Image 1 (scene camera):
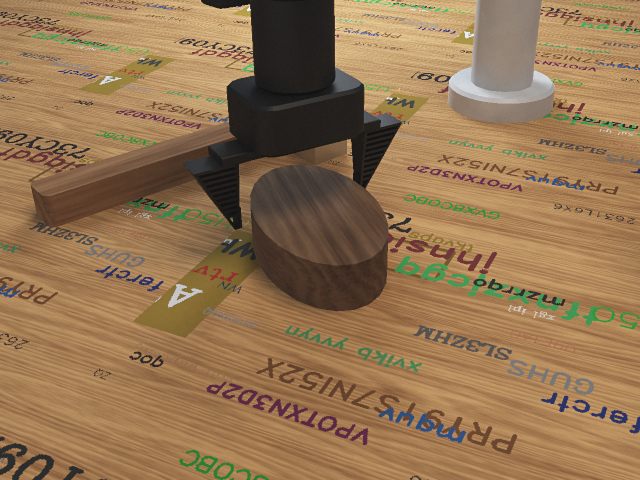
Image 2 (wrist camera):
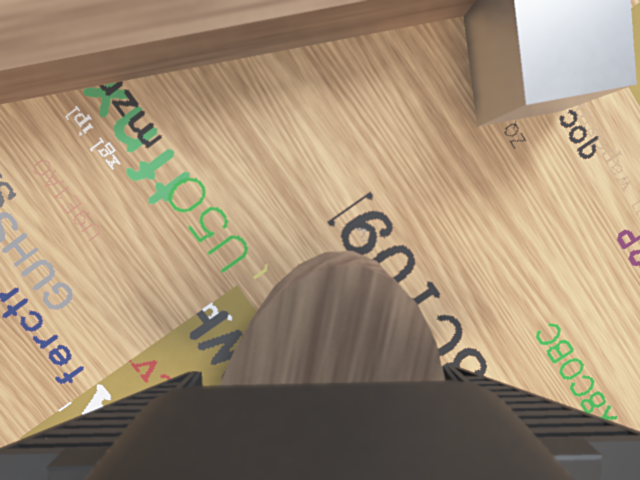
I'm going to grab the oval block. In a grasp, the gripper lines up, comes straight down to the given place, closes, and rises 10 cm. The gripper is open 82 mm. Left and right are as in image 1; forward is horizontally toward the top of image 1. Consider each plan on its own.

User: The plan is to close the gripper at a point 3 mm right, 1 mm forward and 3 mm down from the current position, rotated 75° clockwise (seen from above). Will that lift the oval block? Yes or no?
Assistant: No

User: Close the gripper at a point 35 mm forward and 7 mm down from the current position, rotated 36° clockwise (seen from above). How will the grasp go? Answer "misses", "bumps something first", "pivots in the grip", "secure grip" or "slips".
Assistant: slips

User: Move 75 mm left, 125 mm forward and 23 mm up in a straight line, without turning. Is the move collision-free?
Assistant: Yes.
